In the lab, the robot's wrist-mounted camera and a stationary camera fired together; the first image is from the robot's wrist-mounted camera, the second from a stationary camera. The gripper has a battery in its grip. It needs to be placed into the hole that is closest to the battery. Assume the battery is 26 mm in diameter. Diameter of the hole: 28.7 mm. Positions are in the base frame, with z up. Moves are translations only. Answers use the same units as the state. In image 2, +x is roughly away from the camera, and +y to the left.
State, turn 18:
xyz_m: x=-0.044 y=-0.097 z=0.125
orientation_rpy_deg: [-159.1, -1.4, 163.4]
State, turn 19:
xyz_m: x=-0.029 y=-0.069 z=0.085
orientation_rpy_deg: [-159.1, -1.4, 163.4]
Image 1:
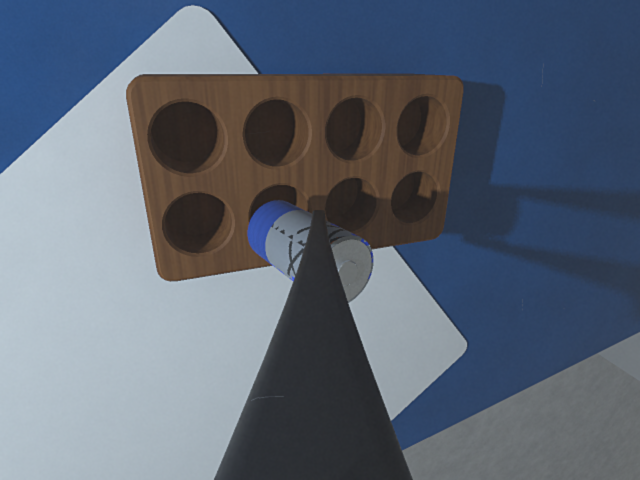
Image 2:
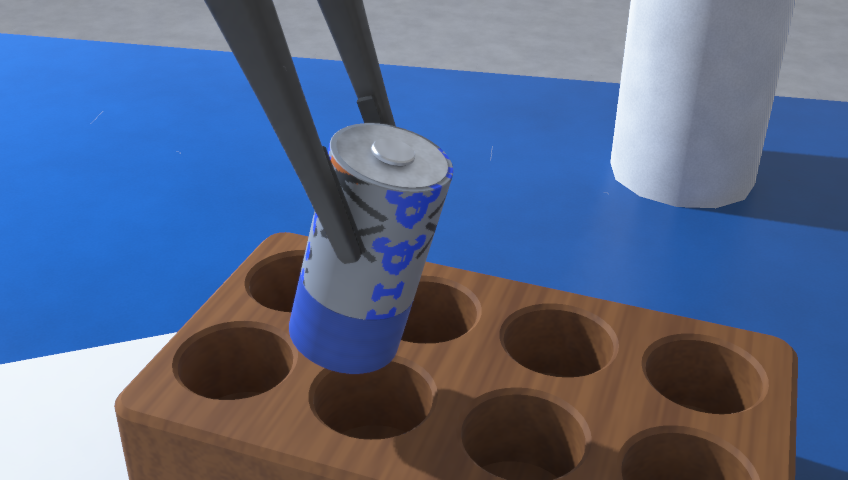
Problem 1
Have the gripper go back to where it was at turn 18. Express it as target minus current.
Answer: x=-0.015 y=-0.028 z=0.040
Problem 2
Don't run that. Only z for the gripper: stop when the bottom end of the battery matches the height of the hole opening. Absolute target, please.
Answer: x=-0.029 y=-0.069 z=0.069
